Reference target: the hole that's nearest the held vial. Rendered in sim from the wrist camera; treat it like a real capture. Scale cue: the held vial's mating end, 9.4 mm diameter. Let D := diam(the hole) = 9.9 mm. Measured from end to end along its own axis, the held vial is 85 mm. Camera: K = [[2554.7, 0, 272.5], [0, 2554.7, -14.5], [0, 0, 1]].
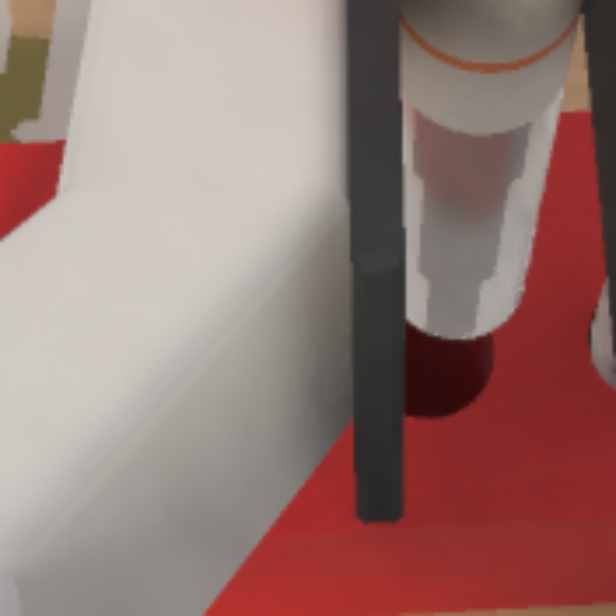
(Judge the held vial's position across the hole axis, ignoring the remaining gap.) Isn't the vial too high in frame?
Yes
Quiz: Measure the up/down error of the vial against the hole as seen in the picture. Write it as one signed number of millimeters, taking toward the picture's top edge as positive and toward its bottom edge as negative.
+1.1 mm
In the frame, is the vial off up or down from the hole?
up
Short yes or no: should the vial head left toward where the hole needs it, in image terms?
Yes
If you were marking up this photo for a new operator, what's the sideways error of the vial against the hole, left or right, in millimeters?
Right, 1.7 mm
